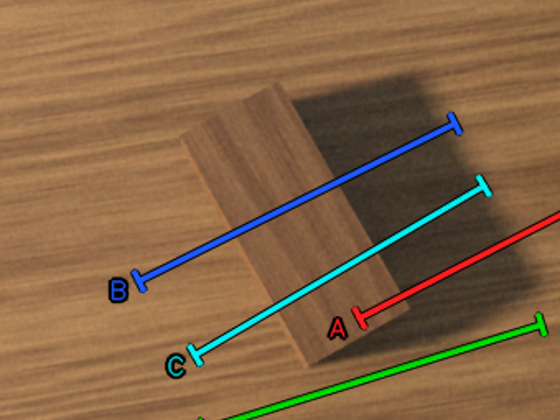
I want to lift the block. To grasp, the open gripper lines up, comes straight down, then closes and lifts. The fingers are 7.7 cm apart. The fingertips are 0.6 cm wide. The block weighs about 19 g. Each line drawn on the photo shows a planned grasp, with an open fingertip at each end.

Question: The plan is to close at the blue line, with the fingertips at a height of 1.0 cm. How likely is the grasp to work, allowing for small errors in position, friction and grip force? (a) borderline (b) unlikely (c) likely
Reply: c
